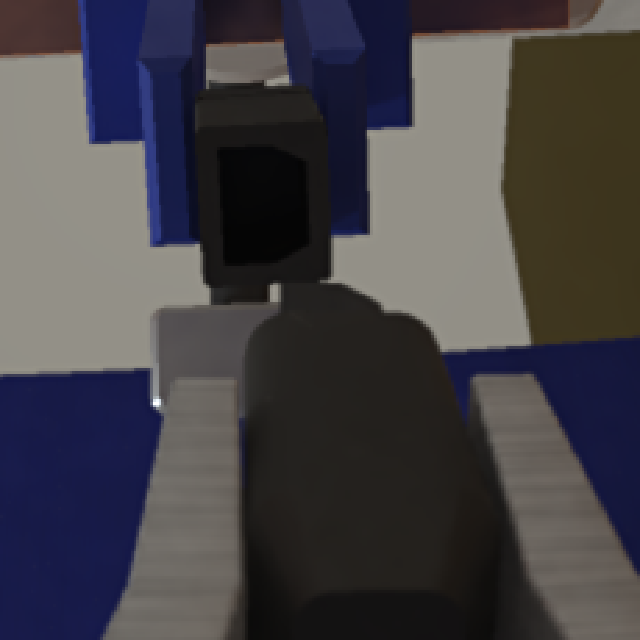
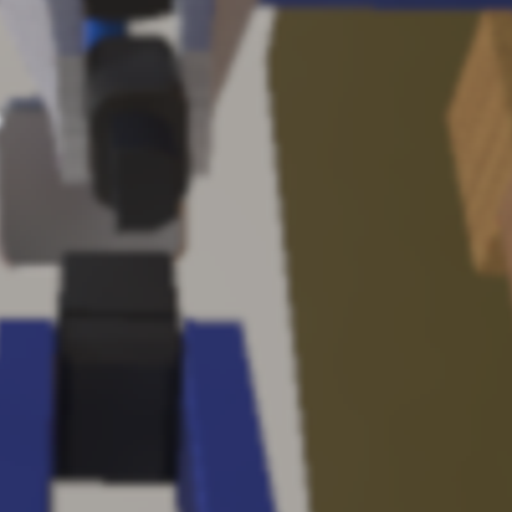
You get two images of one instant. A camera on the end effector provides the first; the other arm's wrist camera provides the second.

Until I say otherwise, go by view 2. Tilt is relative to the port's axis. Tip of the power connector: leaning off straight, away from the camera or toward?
Away

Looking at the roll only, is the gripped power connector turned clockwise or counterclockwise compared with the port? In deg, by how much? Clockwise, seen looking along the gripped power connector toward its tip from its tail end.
Clockwise, 3°

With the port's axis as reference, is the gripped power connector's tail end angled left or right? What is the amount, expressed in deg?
Left, 2°

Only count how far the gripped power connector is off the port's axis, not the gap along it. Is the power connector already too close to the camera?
Yes

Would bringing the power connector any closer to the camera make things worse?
Yes
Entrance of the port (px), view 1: [264, 205]
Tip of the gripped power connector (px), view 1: [329, 349]
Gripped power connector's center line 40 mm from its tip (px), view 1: [359, 563]
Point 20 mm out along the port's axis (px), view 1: [273, 254]
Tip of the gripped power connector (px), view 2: [147, 191]
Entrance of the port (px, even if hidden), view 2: [115, 317]
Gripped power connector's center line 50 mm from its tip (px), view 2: [130, 87]
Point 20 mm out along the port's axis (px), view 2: [115, 257]
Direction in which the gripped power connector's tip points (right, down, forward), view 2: [0.01, 0.44, -0.90]
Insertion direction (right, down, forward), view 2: [-0.02, 0.41, -0.91]
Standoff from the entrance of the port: 26.9 mm
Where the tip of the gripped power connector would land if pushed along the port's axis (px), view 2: [152, 263]
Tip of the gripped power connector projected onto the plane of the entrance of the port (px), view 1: [308, 268]
